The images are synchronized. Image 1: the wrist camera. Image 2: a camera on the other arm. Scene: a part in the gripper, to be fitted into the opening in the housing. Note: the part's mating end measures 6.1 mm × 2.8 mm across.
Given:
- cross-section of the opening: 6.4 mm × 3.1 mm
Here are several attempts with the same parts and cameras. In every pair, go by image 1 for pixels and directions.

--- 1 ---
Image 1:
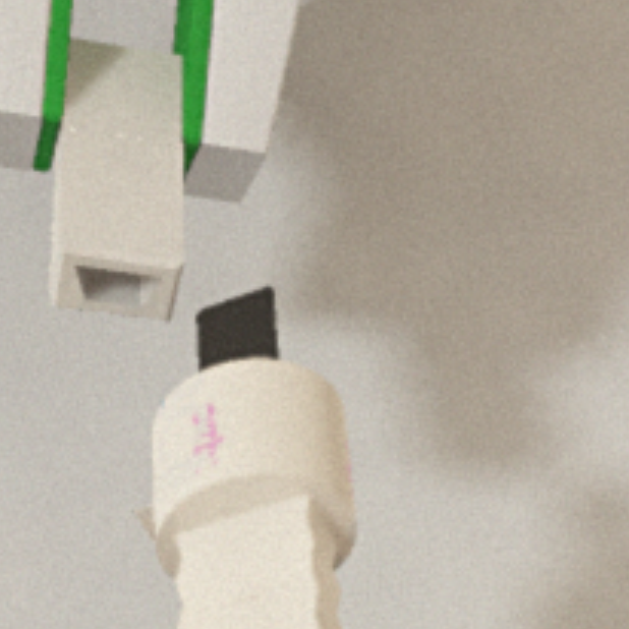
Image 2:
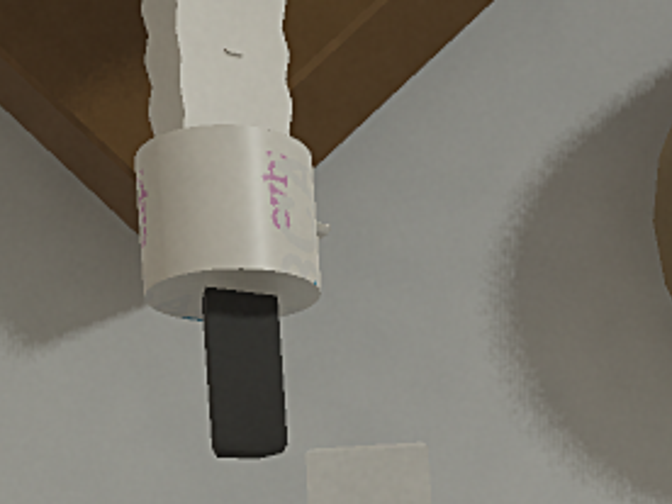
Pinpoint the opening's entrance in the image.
(115, 287)
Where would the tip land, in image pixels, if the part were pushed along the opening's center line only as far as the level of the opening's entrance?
(241, 305)

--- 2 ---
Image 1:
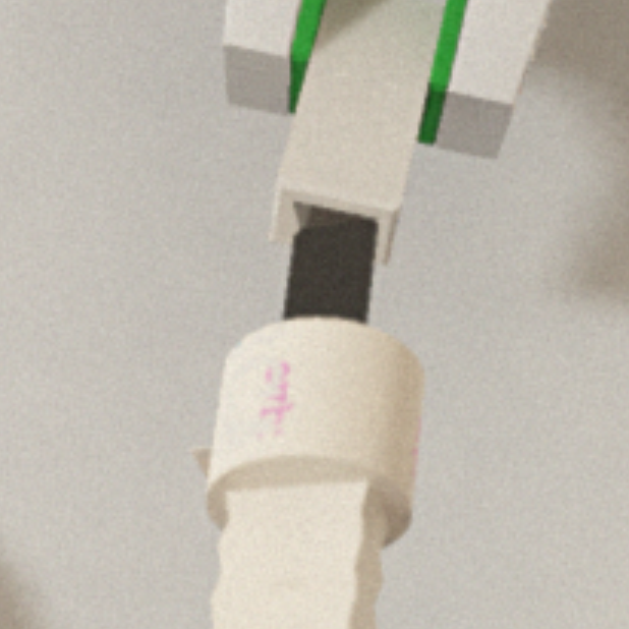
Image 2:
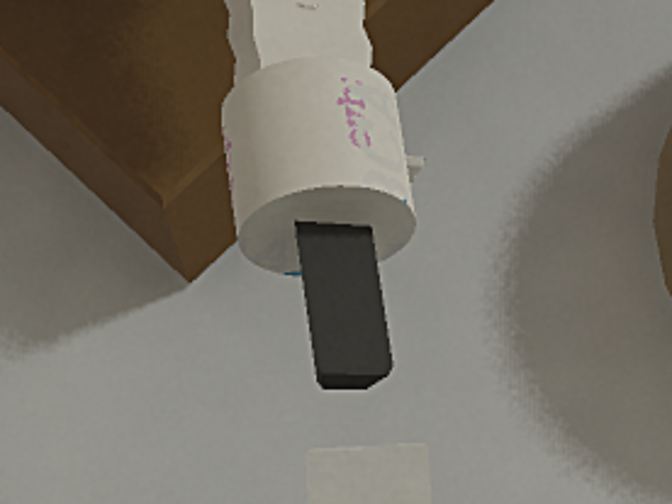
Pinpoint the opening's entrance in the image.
(332, 226)
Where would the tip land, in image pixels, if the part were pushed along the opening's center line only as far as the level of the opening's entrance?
(352, 192)

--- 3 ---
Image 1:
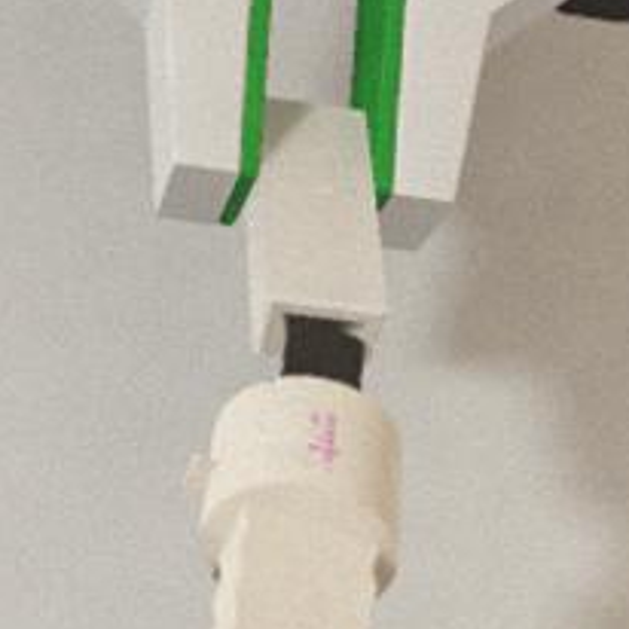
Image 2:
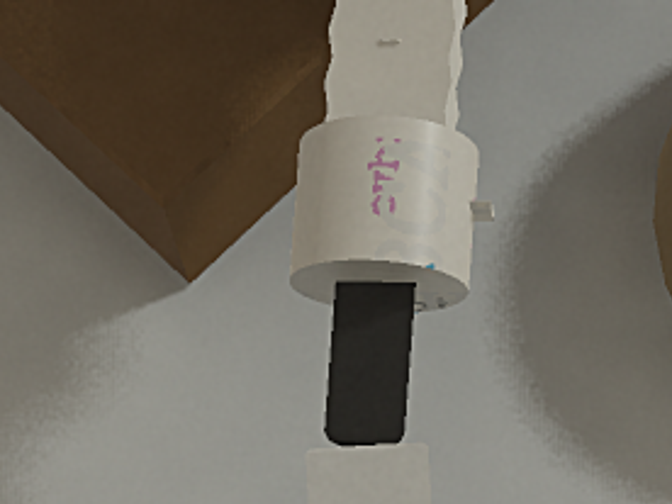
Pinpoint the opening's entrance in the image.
(319, 333)
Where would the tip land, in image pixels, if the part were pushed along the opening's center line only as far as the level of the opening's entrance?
(319, 333)

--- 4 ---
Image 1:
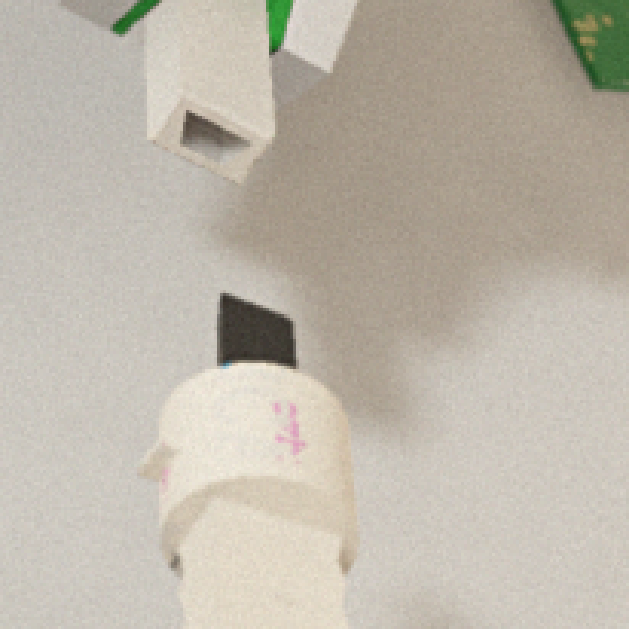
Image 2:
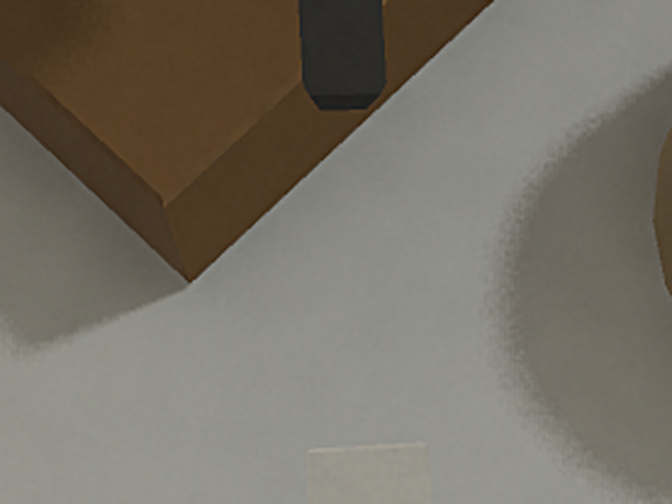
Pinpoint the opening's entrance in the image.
(210, 140)
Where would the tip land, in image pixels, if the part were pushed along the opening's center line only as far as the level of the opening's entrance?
(237, 106)

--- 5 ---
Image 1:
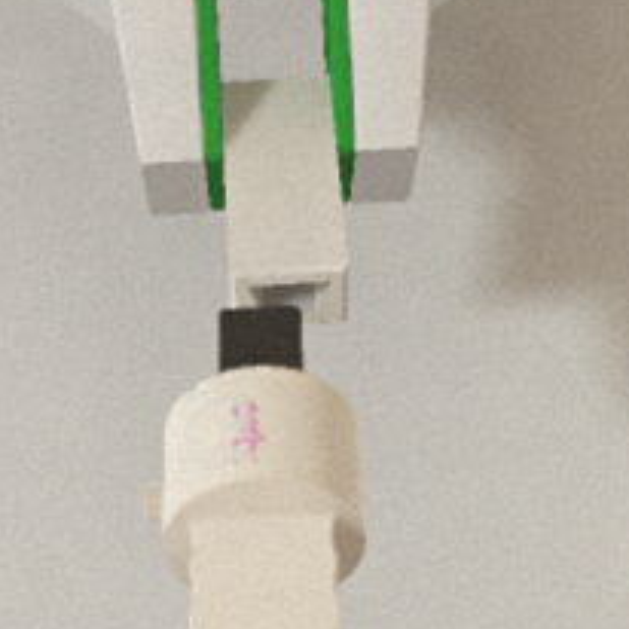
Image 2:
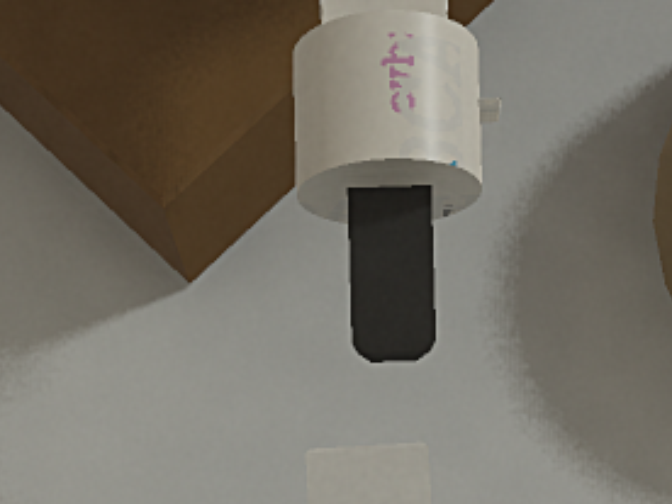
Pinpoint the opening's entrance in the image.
(289, 299)
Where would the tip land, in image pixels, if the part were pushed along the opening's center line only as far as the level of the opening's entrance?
(257, 264)
